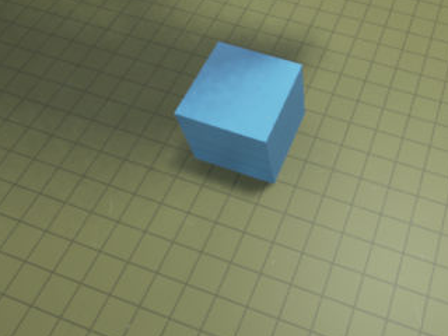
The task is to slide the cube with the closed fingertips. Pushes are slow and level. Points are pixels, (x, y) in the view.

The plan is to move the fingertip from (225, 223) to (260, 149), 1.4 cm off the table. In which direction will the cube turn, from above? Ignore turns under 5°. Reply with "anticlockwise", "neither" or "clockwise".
anticlockwise
